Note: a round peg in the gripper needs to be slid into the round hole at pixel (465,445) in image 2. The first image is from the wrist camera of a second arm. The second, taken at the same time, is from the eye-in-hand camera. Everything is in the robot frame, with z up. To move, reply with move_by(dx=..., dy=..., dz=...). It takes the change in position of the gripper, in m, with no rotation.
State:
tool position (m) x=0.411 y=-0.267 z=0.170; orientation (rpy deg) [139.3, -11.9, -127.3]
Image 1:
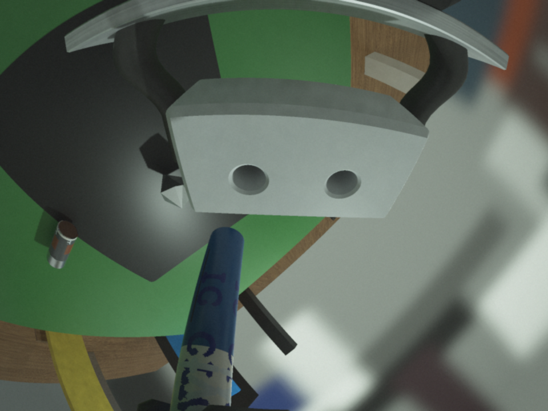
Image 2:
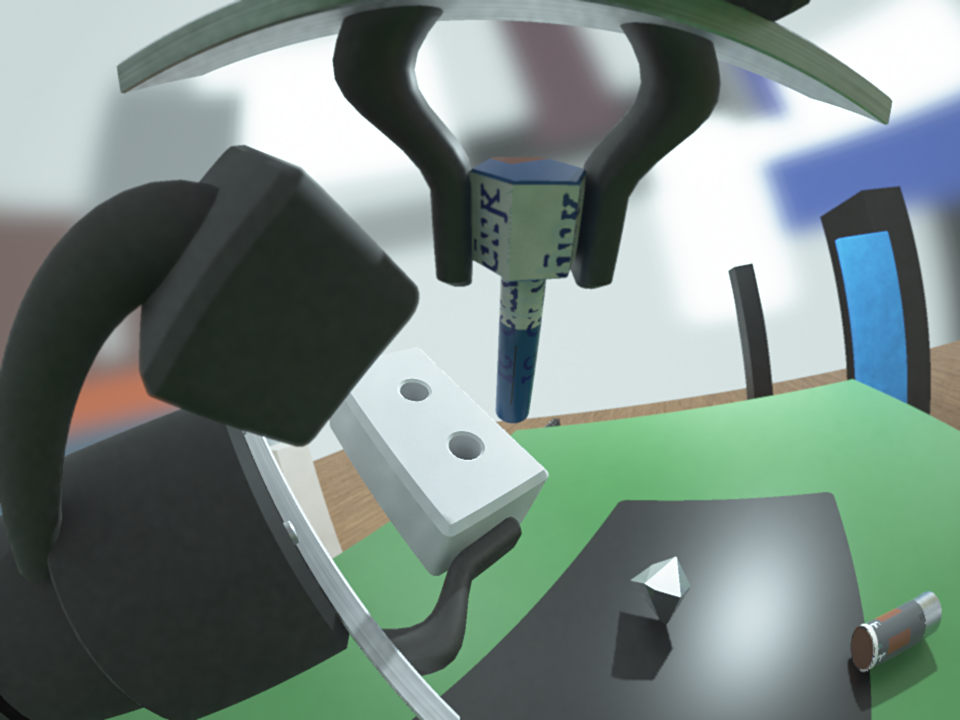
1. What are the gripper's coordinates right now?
x=0.411 y=-0.267 z=0.170

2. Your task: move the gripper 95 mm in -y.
move_by(dx=0.000, dy=-0.095, dz=0.000)
